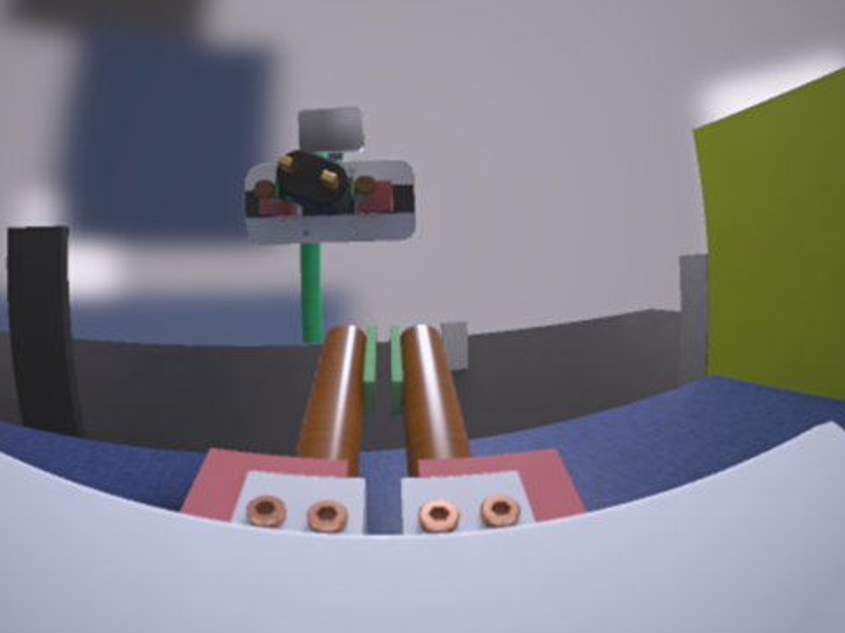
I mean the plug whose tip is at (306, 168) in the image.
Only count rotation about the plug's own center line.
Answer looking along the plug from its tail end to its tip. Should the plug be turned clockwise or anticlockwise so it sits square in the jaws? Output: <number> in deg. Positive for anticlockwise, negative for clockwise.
-23
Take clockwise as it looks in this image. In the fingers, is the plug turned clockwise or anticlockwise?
Clockwise
